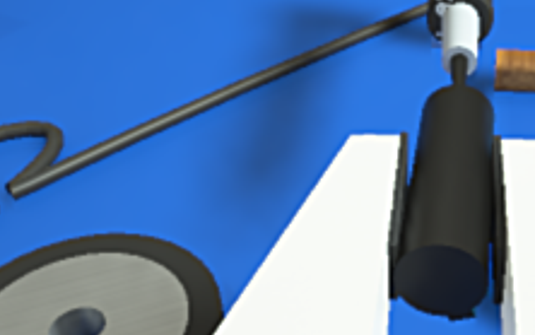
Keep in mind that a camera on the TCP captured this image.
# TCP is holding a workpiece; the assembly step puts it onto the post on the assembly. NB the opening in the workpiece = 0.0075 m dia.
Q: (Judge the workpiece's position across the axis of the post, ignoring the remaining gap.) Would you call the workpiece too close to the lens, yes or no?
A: Yes
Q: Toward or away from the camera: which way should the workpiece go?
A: Away from the camera
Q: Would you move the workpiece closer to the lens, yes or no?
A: No
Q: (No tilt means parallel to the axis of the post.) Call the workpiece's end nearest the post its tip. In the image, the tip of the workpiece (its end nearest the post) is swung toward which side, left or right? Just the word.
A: right
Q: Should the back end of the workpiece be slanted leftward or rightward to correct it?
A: It should be slanted rightward.
